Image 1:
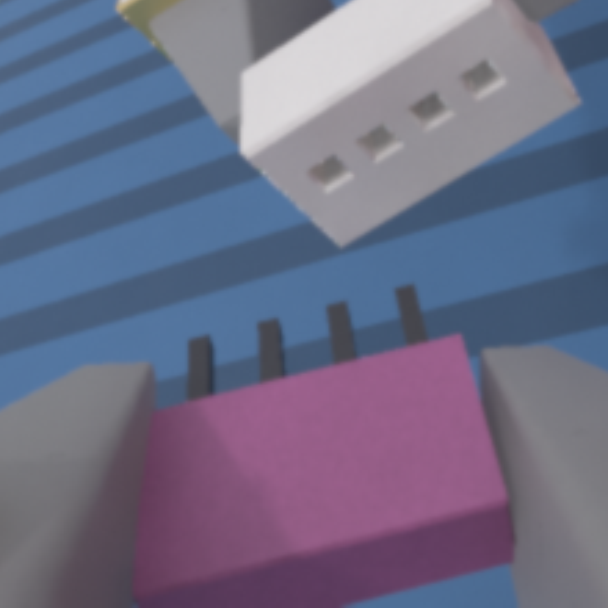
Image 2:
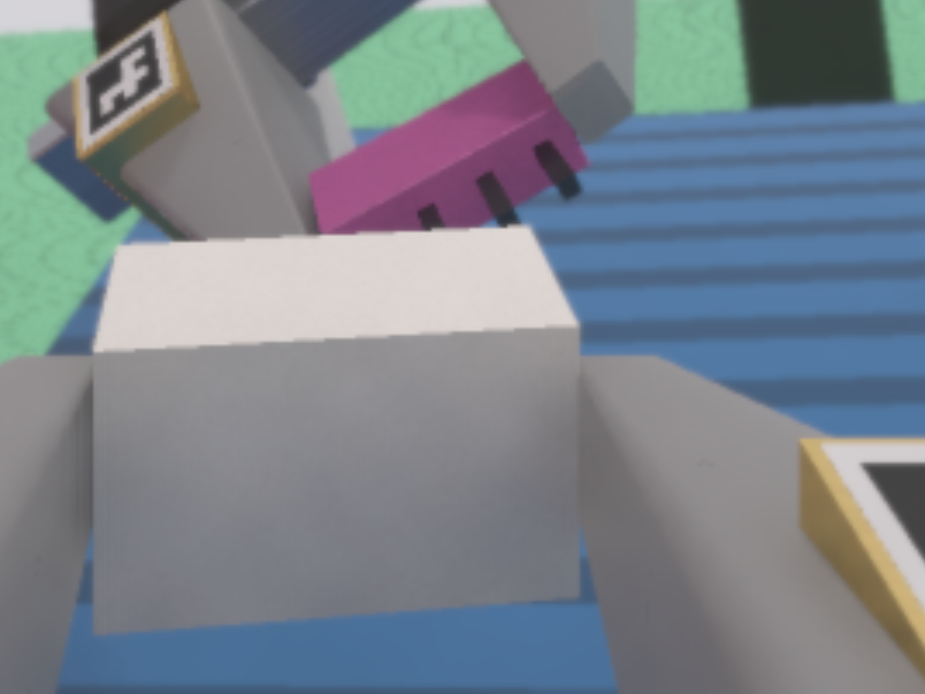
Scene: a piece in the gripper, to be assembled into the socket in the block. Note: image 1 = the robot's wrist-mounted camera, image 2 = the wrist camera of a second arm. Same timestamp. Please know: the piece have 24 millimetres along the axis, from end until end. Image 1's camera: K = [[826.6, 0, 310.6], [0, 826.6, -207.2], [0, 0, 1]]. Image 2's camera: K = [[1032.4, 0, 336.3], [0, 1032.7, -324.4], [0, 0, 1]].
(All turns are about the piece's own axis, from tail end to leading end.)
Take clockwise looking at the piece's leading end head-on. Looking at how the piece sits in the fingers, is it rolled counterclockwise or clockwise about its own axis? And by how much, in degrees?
10° clockwise

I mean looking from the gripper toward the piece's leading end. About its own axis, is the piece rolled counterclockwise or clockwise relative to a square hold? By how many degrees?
10° counterclockwise

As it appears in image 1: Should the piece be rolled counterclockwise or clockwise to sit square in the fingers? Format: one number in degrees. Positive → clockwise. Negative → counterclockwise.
+10

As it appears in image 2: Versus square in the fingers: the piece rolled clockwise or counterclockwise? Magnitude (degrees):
10° clockwise
